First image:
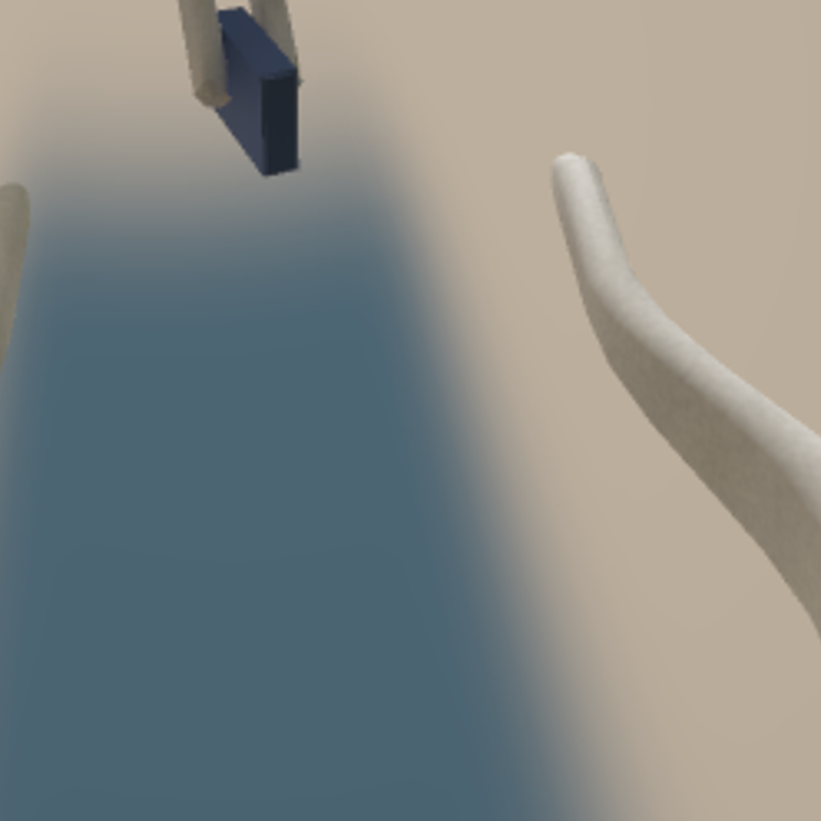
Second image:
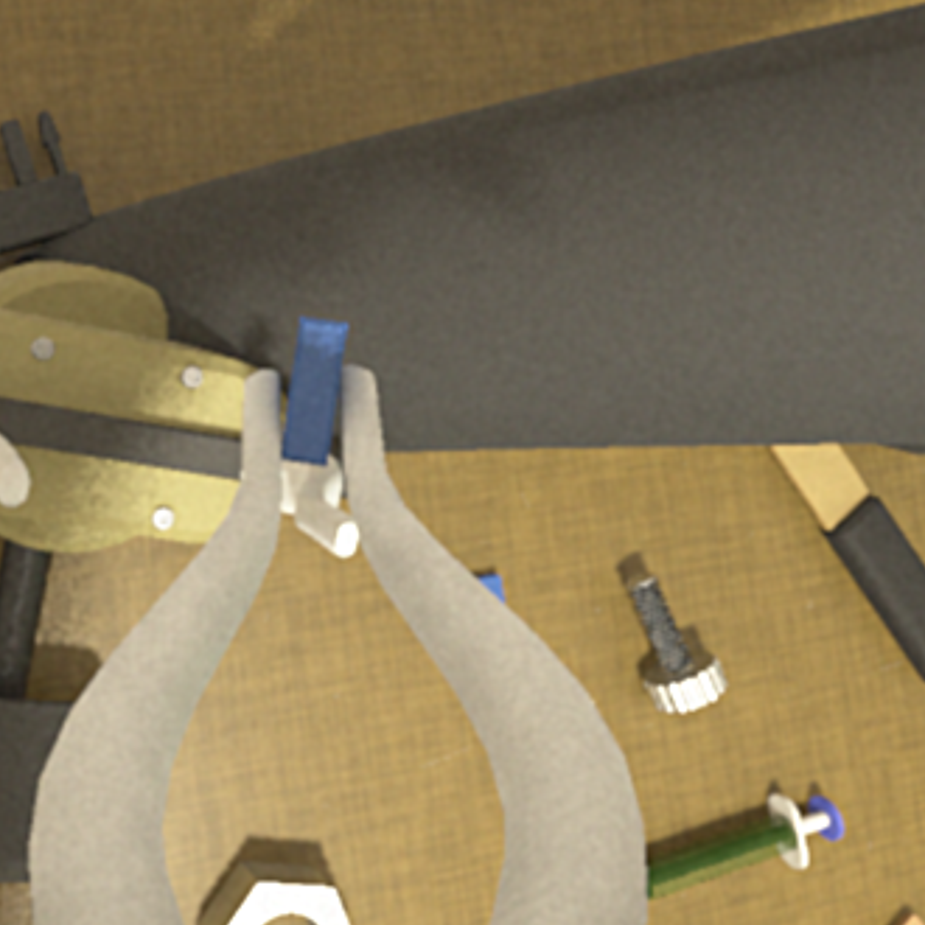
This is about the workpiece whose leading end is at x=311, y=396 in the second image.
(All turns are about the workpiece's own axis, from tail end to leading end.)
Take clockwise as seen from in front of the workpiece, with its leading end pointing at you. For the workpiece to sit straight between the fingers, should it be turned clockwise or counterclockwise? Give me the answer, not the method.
clockwise

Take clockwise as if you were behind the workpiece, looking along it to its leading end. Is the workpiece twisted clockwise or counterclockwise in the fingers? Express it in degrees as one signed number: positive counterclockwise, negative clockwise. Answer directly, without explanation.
-11

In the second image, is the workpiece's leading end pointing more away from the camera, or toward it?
away
